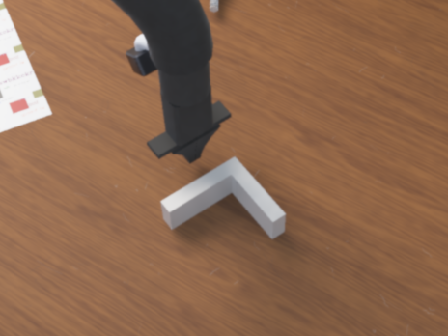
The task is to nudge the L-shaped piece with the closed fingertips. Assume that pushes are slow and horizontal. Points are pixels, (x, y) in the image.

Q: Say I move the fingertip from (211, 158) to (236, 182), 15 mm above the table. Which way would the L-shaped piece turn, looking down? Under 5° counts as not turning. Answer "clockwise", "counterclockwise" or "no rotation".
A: clockwise
